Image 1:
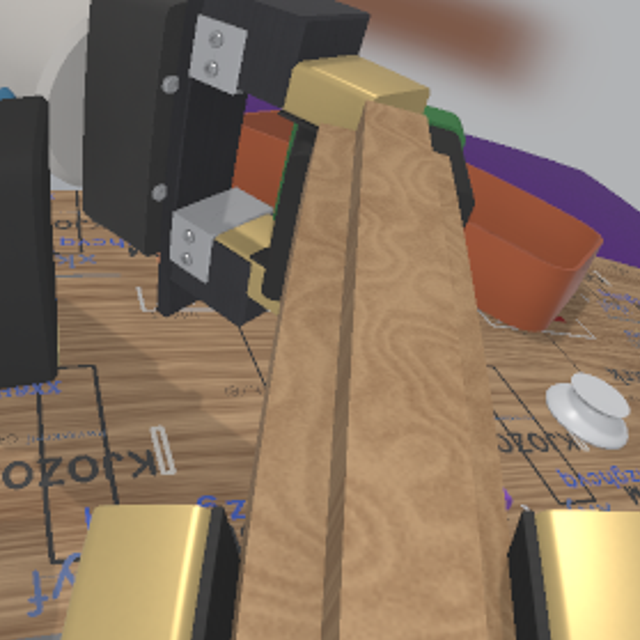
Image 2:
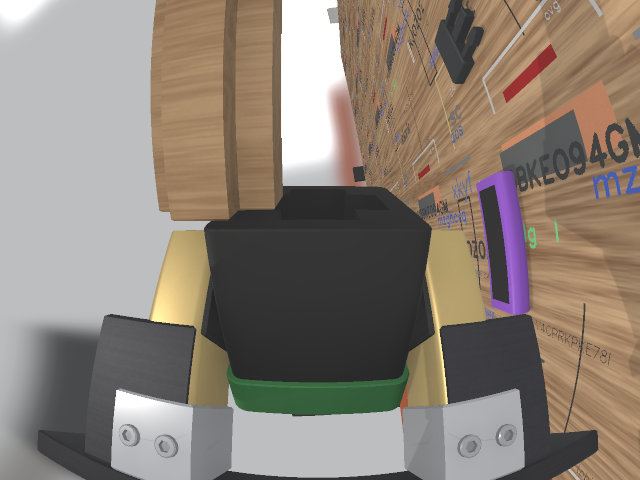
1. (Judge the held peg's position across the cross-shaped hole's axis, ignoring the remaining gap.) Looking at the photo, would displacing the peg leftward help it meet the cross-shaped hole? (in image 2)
No
